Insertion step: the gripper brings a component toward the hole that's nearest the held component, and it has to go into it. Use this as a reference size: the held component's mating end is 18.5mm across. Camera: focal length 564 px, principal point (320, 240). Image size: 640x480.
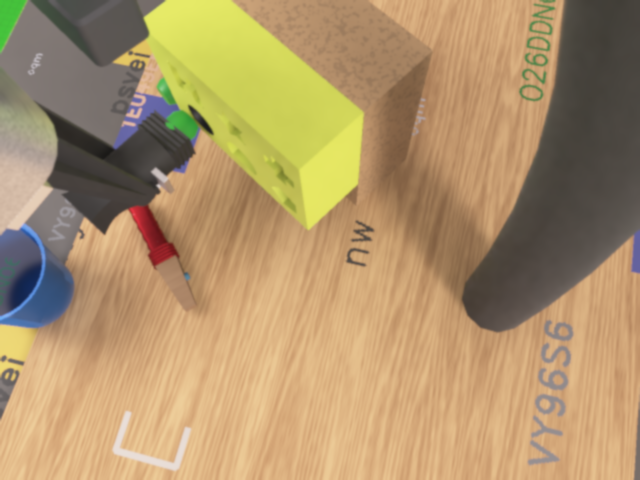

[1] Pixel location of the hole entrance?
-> (200, 120)
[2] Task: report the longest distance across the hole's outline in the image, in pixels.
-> 38 px
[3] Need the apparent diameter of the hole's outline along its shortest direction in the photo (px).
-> 7 px
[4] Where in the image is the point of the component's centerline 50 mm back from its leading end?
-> (126, 176)
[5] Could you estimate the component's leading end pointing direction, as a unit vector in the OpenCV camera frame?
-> [0.65, -0.71, 0.27]
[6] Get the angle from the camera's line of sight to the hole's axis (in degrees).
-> 79°
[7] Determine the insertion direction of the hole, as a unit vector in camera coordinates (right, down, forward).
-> [0.71, -0.67, 0.21]
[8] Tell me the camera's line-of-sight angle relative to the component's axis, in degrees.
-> 75°
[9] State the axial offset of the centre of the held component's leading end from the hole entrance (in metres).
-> 0.0030 m
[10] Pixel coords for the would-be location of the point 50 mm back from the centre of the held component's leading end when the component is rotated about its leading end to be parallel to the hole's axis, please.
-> (123, 174)
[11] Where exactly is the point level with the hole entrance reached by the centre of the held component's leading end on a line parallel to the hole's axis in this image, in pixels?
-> (193, 116)
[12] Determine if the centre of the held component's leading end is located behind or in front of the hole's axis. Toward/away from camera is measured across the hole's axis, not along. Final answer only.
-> Behind
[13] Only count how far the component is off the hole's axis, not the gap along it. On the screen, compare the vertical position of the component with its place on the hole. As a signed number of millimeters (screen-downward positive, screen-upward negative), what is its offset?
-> -4.3 mm
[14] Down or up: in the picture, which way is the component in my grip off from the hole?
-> up
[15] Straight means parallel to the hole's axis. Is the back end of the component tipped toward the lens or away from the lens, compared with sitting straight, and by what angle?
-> Toward the lens, 4°
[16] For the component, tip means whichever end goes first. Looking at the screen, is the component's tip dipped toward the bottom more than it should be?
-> No
